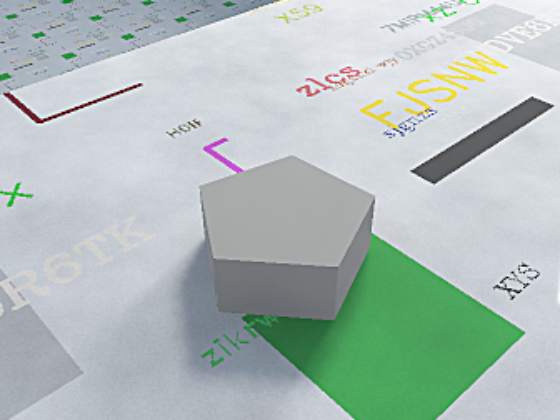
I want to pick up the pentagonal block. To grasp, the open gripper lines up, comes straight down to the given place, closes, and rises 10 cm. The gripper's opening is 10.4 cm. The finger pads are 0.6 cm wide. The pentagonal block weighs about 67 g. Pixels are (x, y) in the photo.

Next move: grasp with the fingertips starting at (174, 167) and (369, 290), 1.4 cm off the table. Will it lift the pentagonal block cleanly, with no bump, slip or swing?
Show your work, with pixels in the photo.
Way in: clear.
The fingers overlap it by 1.2 cm from their tips.
Width at the pads: 6.2 cm
Once gripped, the pads press on it about 20° from head-on.
Weight: about 67 g
Center of mass: (283, 235), 0.2 cm horizontally from the middle of where it's gripped
The pads can hold that.
Answer: Yes
